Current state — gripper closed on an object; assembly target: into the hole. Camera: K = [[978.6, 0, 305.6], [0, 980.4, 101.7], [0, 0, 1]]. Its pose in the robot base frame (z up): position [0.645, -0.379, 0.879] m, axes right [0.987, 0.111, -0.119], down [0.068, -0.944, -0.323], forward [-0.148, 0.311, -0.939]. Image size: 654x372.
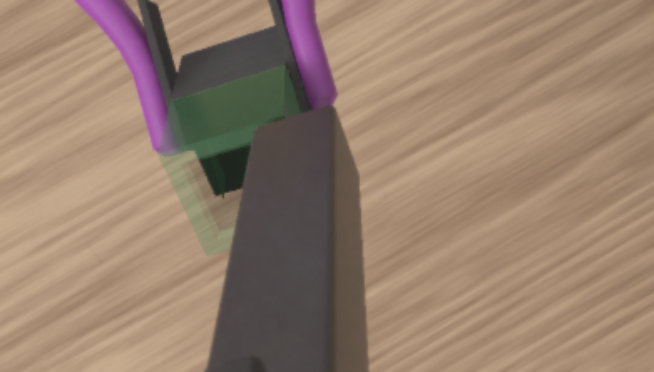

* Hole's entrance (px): (243, 189)
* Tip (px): (306, 154)
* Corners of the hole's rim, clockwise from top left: (187, 166), (269, 141), (298, 211), (219, 234)
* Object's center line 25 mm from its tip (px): (302, 222)
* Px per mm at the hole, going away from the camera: 4.6
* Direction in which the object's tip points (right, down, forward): [0.03, -0.36, 0.93]
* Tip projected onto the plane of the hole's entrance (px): (306, 138)
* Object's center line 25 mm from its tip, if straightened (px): (308, 238)
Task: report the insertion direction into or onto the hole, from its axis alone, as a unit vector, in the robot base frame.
[-0.17, 0.71, -0.68]
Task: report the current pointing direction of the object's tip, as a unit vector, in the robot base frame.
[-0.13, 0.63, -0.76]
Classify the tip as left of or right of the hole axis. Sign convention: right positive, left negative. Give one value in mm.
11
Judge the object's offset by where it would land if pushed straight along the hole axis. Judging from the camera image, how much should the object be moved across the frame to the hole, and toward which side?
11 mm toward the left
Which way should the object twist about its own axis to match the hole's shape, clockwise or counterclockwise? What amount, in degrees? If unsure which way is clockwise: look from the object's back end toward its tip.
0°
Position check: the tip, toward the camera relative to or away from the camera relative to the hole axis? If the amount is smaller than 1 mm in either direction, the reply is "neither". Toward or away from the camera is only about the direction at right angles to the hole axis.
Toward
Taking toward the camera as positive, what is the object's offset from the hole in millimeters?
11 mm
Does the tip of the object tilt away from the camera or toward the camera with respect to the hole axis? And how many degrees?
6° away
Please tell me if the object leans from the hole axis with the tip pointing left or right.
Right
